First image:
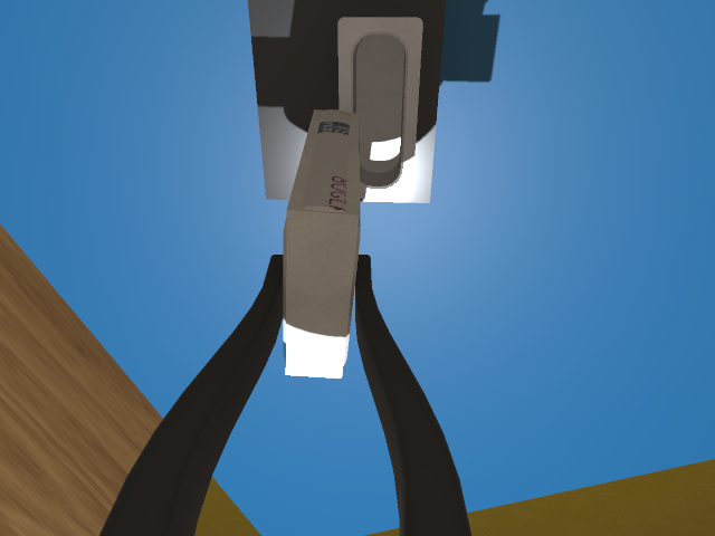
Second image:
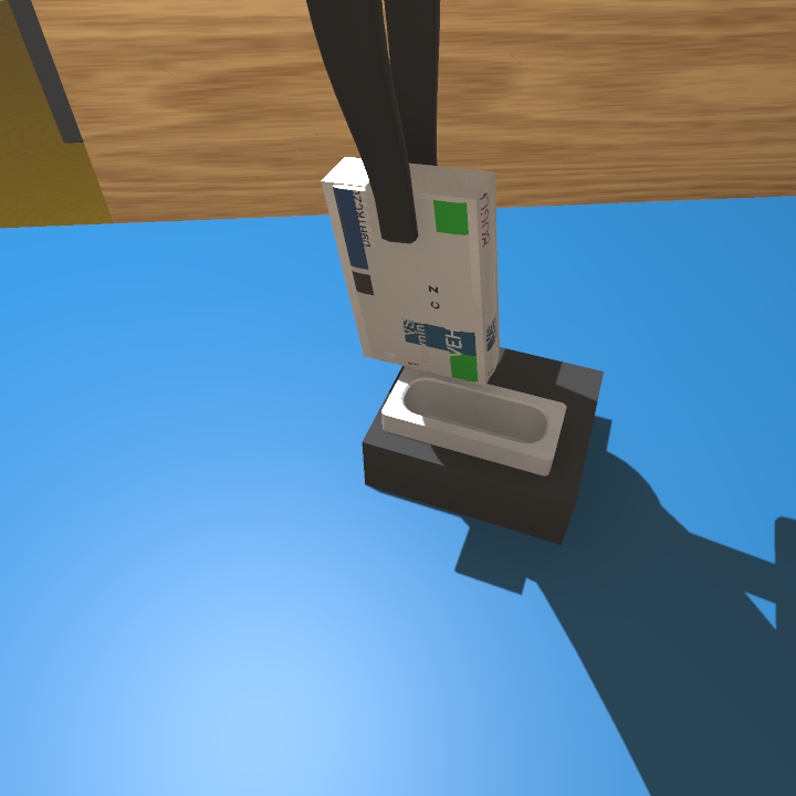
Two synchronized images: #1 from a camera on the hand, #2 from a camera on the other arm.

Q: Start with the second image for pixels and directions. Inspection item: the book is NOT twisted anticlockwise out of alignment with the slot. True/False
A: True

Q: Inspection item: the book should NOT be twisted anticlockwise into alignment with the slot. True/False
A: False

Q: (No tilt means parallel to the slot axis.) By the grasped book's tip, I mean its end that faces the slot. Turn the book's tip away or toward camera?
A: toward

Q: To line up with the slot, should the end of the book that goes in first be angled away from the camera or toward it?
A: toward

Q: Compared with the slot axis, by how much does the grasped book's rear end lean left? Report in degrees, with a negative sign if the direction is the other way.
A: +7

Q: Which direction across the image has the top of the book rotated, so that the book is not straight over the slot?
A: Left

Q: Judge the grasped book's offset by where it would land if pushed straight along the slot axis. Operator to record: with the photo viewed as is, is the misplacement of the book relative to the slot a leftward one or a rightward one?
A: Leftward

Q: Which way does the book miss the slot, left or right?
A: left

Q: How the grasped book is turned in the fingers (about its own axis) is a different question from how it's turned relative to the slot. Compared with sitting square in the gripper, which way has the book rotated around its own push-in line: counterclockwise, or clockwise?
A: It has rotated clockwise, by 5 degrees.

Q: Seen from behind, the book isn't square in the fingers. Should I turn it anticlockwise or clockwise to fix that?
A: anticlockwise

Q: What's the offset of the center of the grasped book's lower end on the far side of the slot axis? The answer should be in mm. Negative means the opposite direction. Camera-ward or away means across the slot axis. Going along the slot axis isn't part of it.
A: +25.9

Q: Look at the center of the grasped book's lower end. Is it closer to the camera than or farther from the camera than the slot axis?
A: Farther
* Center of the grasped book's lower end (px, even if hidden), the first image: x=332, y=178
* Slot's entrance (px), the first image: x=378, y=116
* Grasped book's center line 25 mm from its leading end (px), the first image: x=329, y=203
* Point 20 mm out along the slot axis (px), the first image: x=376, y=124
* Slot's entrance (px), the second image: x=474, y=408
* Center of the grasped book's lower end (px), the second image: x=431, y=357
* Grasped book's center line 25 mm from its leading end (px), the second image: x=425, y=316
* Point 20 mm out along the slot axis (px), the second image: x=478, y=376
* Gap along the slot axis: 4.8 mm
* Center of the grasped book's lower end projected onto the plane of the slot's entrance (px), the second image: x=430, y=364
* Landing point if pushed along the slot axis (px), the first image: x=333, y=175

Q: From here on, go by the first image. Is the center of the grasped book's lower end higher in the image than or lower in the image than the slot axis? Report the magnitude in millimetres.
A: 26.6 mm lower
